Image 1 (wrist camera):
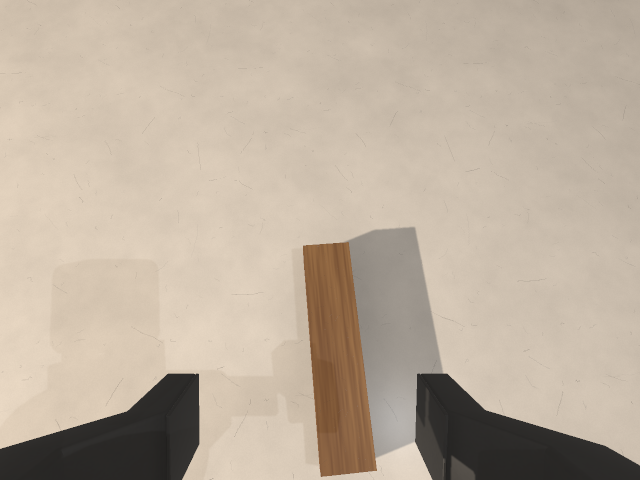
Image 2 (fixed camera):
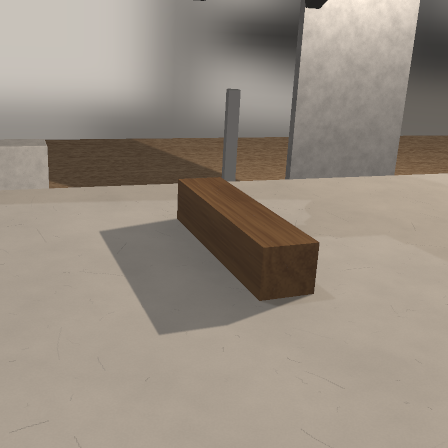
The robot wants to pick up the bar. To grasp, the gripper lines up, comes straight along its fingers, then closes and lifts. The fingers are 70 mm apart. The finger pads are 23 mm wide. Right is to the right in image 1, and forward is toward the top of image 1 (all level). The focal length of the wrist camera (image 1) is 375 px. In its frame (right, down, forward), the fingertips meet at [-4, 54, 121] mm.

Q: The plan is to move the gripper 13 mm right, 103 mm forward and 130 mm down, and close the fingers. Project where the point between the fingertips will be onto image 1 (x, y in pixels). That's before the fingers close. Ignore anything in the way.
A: [327, 245]

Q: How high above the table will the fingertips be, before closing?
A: 32 mm

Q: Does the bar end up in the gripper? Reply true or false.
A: true
